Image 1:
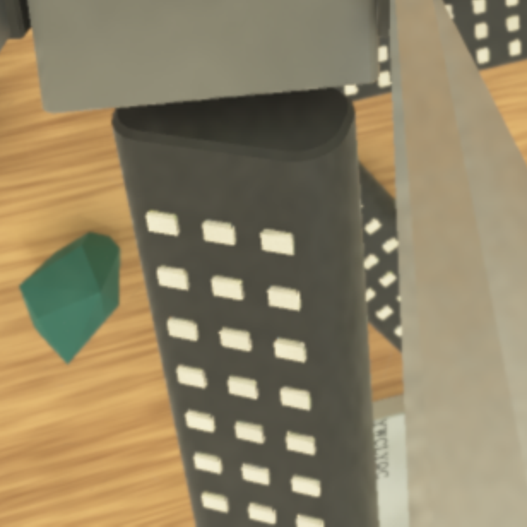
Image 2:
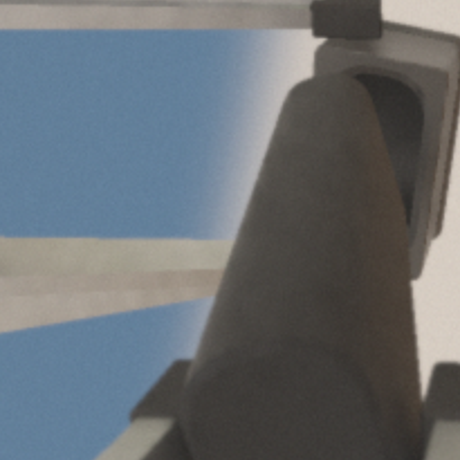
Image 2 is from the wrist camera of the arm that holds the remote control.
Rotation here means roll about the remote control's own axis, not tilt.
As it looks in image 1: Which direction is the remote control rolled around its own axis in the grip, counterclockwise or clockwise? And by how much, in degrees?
13 deg clockwise
